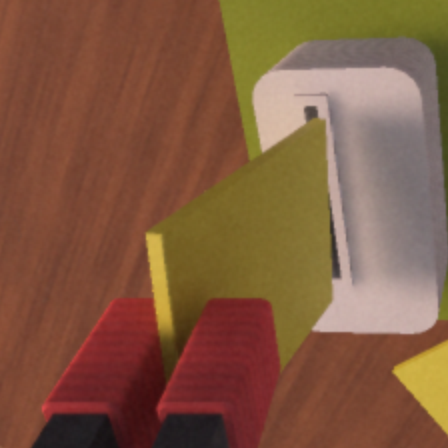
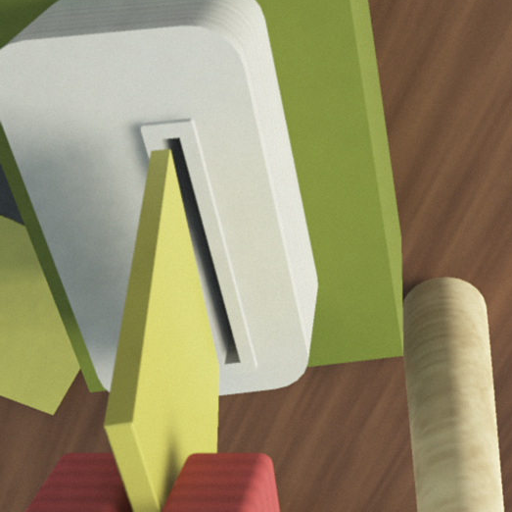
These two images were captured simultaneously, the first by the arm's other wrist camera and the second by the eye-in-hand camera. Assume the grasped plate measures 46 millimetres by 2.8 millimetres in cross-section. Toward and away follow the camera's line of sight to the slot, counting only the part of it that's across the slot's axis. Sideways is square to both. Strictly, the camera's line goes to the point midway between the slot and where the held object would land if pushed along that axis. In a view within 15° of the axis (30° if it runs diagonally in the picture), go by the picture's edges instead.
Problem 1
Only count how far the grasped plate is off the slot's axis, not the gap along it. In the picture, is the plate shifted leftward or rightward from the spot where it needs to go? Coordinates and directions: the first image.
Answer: It's shifted rightward.
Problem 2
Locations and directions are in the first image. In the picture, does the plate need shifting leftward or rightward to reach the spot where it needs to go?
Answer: It needs shifting leftward.
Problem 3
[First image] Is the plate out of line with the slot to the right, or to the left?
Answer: right
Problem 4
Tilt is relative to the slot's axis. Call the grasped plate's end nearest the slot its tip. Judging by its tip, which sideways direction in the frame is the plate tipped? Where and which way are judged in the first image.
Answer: Right
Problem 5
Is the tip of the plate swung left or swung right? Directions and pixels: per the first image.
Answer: It's swung right.
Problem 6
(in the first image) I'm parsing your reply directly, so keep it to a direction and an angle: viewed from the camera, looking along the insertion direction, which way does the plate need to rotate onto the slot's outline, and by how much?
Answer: counterclockwise 3.8°
